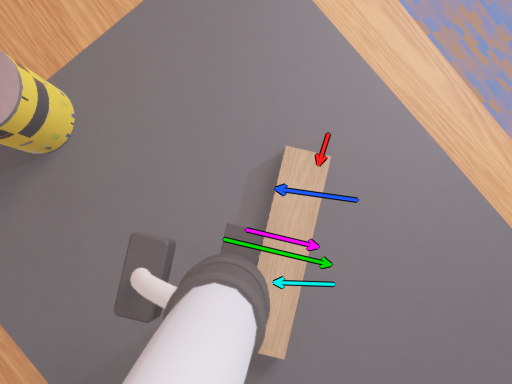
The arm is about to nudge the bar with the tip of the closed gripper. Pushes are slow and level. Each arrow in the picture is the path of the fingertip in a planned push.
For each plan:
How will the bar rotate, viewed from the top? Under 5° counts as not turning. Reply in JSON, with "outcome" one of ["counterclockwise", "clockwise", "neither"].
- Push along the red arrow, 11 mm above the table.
{"outcome": "neither"}
